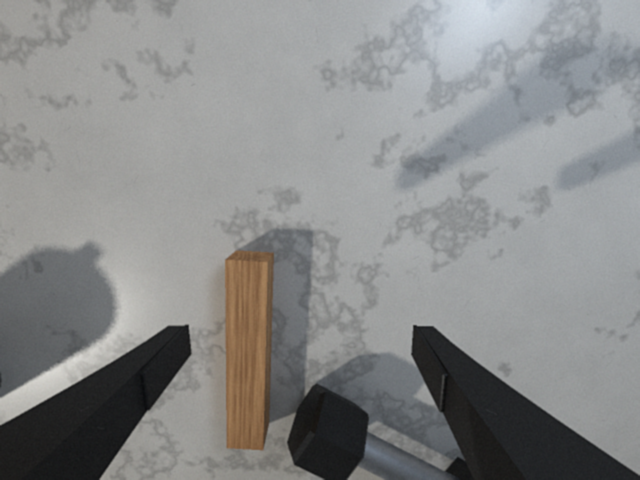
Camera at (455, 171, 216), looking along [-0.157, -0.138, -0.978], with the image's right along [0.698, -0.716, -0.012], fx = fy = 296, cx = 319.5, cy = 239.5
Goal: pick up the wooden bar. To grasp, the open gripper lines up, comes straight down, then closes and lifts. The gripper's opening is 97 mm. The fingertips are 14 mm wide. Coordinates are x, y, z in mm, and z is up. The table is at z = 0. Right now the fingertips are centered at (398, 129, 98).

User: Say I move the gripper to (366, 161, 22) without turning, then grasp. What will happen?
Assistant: It's held firmly, and lifts cleanly.

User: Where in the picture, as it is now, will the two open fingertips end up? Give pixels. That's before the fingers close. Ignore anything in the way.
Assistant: (173, 281) and (313, 281)

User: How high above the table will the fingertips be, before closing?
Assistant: 22 mm

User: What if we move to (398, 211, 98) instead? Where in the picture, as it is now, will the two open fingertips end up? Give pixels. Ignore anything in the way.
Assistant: (32, 208) and (272, 207)

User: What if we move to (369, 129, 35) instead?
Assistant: (204, 316) and (351, 316)

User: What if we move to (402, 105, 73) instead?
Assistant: (250, 339) and (434, 339)

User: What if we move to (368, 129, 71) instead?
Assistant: (178, 347) and (355, 347)

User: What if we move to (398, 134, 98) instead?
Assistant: (181, 331) and (404, 332)

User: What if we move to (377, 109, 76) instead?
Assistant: (212, 366) and (395, 366)

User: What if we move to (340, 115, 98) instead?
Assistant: (136, 436) and (339, 438)

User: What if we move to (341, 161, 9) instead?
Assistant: (161, 296) and (290, 296)
